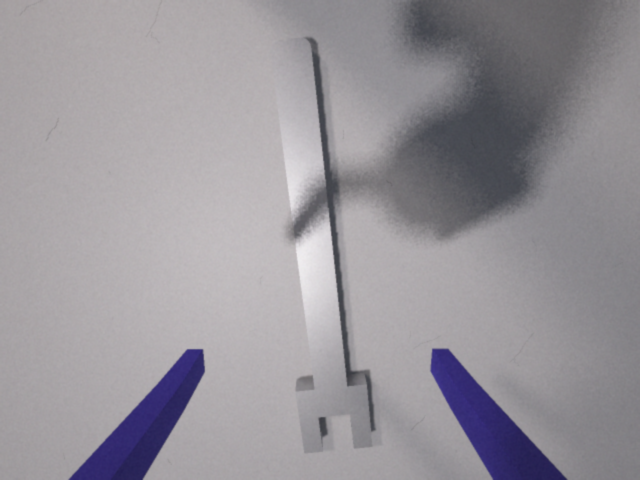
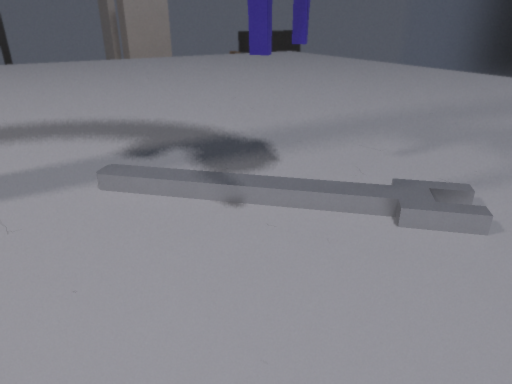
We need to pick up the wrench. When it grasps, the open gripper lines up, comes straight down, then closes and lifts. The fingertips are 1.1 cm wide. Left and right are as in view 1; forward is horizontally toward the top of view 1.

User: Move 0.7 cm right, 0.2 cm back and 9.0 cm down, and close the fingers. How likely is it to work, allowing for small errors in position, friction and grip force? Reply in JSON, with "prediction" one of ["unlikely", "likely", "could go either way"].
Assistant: {"prediction": "unlikely"}

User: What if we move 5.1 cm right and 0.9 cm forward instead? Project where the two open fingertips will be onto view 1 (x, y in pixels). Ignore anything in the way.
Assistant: [329, 340] and [558, 339]

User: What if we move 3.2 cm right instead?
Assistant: [281, 360] and [507, 359]

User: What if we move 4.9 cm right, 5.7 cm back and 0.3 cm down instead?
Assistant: [323, 467] and [527, 466]

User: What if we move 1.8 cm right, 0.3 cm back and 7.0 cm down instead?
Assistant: [271, 299] and [422, 299]
